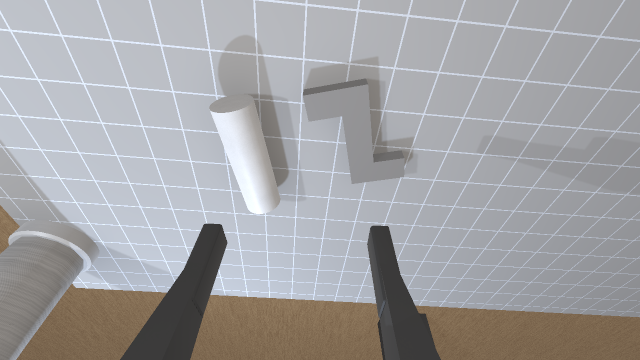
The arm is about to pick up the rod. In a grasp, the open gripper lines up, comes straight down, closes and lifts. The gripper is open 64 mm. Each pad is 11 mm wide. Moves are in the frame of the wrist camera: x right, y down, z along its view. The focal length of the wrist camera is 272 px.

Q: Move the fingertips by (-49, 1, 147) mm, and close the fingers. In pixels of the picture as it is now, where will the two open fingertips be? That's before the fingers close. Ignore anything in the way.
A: (227, 204) and (292, 205)

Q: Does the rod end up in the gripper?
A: No
